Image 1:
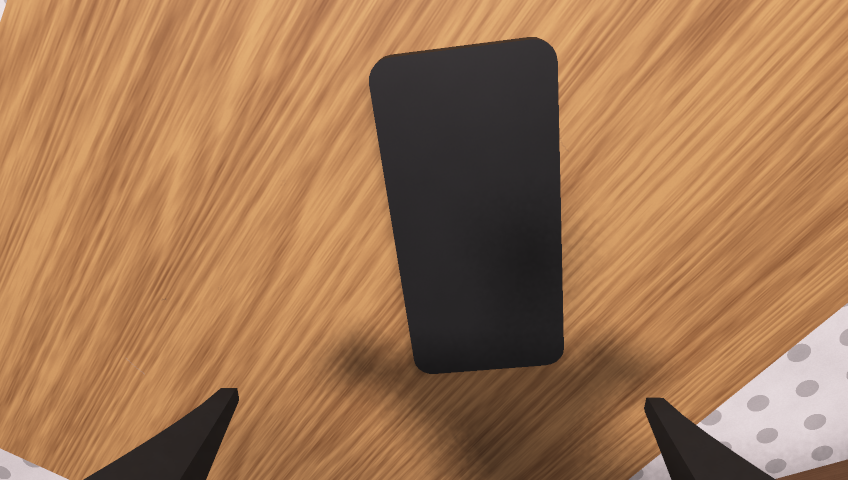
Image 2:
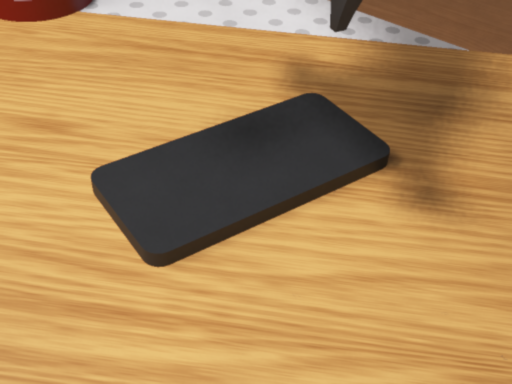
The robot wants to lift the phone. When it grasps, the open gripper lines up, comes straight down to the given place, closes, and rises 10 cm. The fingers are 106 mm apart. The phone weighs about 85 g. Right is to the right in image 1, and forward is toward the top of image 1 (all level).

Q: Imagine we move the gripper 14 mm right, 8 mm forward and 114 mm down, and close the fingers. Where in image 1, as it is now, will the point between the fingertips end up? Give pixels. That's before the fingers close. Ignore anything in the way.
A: [474, 207]

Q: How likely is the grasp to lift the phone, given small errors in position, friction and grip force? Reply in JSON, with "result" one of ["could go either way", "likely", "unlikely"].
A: {"result": "could go either way"}
